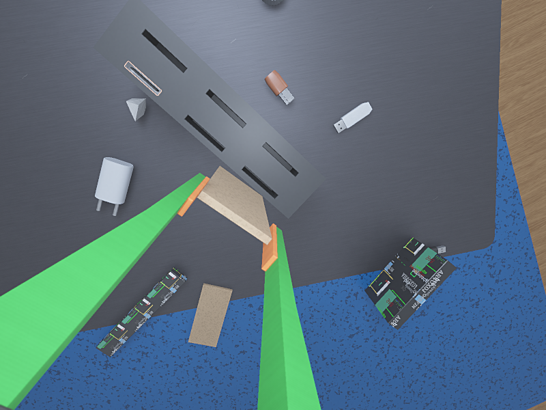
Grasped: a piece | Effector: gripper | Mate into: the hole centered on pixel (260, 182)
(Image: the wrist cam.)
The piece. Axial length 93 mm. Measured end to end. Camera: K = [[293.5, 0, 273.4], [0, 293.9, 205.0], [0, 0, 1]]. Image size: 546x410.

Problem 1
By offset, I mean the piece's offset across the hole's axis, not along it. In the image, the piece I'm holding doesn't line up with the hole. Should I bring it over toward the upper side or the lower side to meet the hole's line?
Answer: lower
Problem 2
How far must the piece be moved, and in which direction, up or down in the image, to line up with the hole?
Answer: 7.0 mm down
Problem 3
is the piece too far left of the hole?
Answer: yes
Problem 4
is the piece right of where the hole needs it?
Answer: no
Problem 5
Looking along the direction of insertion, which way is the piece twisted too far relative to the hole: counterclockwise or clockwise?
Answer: counterclockwise
